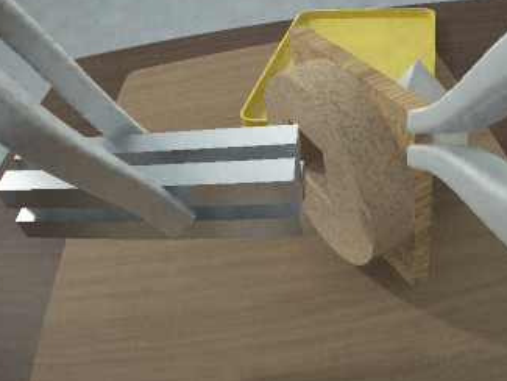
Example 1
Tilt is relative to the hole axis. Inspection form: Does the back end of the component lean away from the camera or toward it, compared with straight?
The back end leans 23.0° away from the camera.
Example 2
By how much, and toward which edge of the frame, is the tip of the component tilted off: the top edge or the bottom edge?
22.5° toward the bottom edge
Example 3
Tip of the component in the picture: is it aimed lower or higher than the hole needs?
lower
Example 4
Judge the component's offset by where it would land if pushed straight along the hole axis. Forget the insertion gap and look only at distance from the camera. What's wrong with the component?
Too close to the camera.
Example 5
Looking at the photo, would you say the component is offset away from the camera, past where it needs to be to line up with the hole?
No
